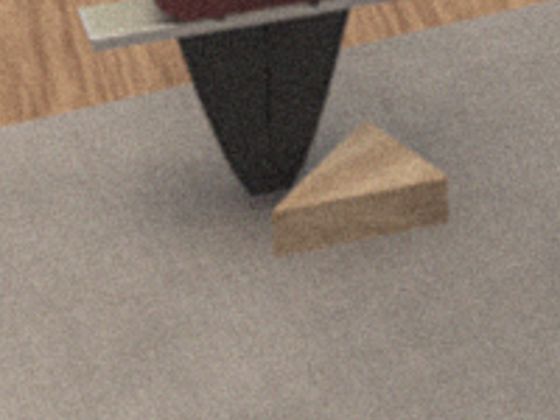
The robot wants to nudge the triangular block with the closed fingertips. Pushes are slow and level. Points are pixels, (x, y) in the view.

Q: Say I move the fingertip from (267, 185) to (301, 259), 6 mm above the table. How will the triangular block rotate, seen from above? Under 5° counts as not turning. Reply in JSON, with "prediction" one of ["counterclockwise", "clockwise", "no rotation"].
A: {"prediction": "counterclockwise"}
